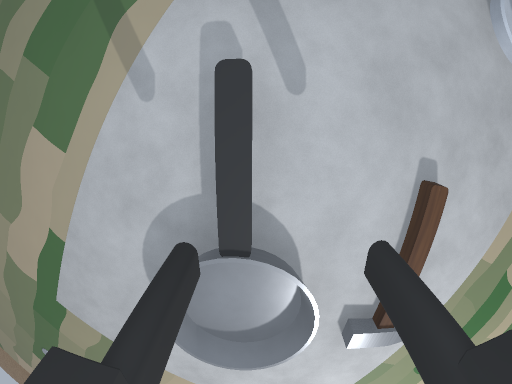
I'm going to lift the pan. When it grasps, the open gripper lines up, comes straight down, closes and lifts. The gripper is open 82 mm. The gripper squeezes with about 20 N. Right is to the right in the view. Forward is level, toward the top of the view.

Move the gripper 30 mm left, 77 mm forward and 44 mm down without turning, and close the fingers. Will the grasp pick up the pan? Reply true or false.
false
